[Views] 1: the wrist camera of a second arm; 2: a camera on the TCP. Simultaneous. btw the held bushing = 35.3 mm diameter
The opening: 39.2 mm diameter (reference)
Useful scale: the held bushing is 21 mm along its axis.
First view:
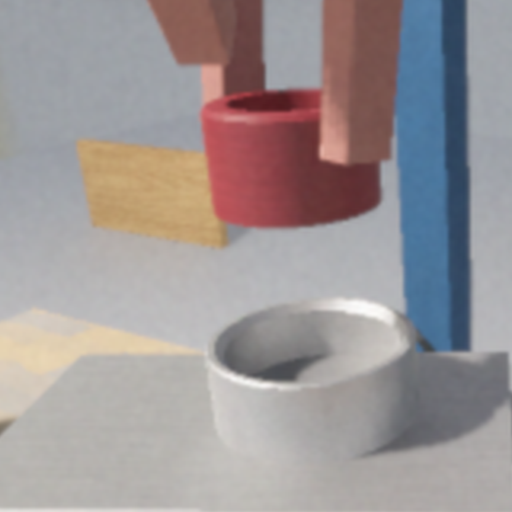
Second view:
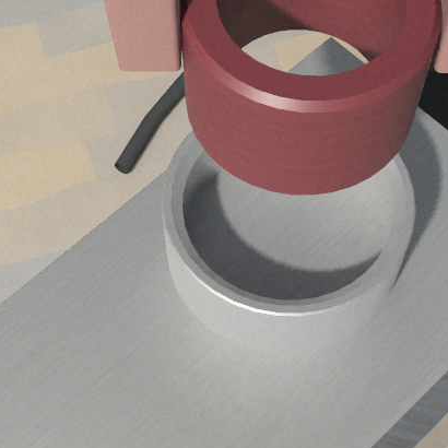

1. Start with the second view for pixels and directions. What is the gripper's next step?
It's lined up and straight, so push it straight in.

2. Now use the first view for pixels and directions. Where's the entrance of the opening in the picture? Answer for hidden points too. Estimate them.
(312, 336)

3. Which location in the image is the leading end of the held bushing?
(298, 203)

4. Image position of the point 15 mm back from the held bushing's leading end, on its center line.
(292, 132)

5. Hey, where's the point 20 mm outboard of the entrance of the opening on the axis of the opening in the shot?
(304, 252)

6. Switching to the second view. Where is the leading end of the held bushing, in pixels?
(300, 95)

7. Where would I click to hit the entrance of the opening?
(288, 198)

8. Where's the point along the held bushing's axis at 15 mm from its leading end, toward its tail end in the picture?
(307, 30)

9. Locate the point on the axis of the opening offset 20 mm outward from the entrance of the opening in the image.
(295, 136)

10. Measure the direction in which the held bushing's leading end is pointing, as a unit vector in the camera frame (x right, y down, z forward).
[-0.01, 0.39, 0.92]

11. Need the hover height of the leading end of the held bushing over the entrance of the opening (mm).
31.2 mm

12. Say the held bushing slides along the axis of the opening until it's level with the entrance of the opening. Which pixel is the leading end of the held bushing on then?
(288, 199)

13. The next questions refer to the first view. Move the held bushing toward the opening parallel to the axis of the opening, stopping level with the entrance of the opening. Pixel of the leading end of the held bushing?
(311, 336)
